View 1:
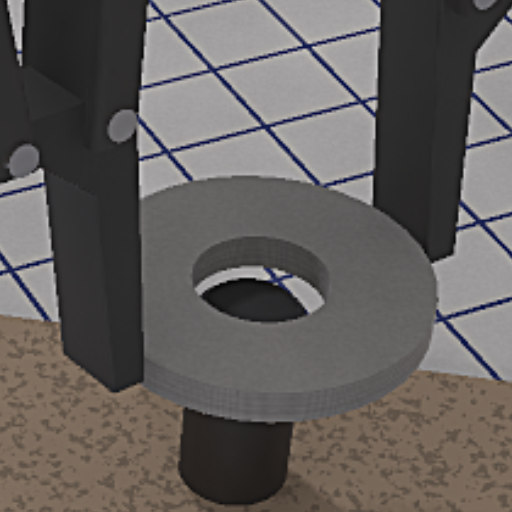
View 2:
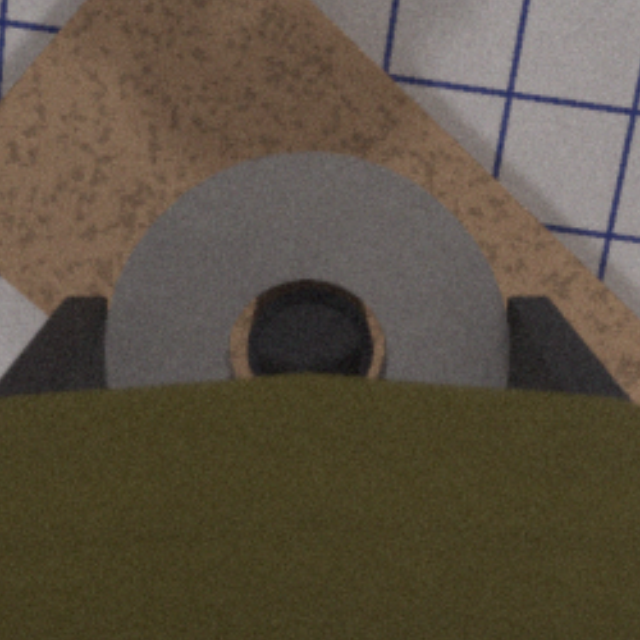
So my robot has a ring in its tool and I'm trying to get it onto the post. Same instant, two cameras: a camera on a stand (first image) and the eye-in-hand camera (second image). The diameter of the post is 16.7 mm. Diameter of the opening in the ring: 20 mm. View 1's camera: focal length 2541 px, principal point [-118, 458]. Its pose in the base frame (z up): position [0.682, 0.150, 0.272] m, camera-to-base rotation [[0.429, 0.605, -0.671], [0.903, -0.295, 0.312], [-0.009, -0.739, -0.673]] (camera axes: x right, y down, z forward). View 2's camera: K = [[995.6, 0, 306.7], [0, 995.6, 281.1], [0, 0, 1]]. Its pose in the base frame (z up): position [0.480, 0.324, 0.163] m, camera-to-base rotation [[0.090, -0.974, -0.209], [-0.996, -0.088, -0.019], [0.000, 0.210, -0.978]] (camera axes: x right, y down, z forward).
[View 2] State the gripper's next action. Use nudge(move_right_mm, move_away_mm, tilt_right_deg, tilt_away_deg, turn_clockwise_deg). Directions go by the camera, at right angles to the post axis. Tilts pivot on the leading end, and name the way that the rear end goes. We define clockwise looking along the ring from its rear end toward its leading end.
nudge(0.4, 1.2, 0, 0, 0)
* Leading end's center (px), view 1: [257, 309]
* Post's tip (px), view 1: [250, 306]
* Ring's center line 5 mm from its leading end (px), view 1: [261, 282]
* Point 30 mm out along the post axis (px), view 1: [270, 136]
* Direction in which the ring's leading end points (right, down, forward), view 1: [0.01, 0.74, 0.67]
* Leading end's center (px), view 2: [307, 345]
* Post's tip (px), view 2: [310, 354]
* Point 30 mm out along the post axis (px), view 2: [311, 438]
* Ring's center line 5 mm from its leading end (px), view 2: [307, 356]
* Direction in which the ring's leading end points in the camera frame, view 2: [0.00, -0.21, 0.98]
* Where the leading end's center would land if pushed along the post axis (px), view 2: [307, 345]
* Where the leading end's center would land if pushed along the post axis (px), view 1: [257, 310]
